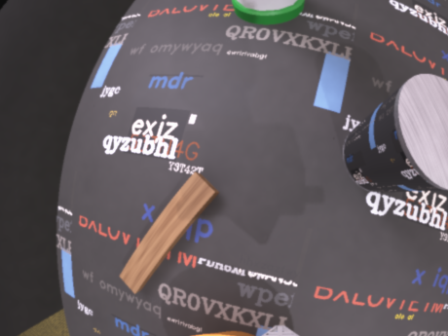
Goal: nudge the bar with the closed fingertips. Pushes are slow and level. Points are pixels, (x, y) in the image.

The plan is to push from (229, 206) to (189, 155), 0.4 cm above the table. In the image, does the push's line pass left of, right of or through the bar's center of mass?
Right of it

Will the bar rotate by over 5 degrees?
Yes.
